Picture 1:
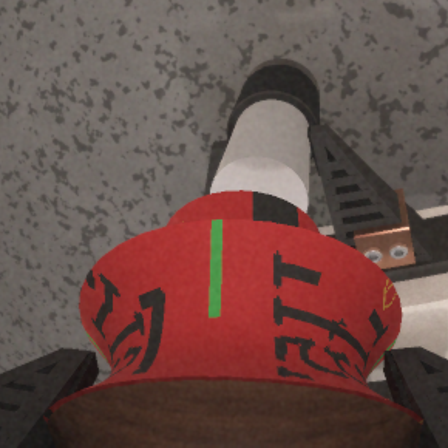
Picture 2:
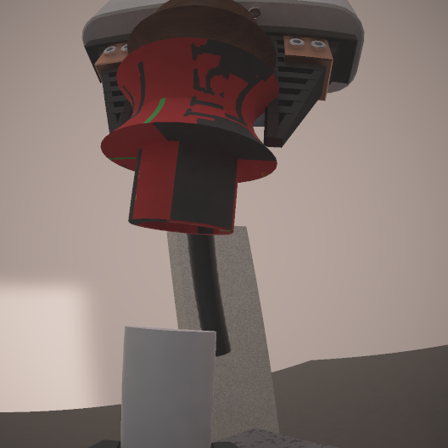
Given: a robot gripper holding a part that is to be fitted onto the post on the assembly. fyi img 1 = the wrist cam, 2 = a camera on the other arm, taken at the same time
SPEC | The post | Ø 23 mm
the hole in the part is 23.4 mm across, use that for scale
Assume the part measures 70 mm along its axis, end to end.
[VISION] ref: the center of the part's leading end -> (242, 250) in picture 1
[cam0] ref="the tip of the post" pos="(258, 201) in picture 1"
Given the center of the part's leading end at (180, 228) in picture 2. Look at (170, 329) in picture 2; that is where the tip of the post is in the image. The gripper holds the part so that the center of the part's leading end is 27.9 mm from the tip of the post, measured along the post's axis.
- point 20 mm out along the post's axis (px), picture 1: (248, 247)
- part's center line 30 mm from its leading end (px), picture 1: (238, 386)
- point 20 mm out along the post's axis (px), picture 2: (175, 251)
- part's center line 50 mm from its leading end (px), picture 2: (198, 75)
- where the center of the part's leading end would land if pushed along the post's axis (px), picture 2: (174, 329)
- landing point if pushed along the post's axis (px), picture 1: (257, 184)

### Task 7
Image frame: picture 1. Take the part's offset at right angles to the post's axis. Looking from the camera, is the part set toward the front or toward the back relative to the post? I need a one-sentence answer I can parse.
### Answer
It is set toward the front.

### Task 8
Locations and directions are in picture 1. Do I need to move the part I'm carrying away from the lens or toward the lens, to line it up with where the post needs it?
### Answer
I need to move it away from the lens.

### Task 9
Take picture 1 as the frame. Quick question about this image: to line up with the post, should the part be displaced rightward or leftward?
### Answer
It should be displaced rightward.

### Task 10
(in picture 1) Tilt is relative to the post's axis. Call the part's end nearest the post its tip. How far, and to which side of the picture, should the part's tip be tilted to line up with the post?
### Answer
7° to the right

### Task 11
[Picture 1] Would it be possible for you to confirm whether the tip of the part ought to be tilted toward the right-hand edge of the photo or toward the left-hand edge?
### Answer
It ought to be tilted toward the right-hand edge.

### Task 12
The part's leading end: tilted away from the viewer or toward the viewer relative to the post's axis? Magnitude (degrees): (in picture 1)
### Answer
toward, 10 deg
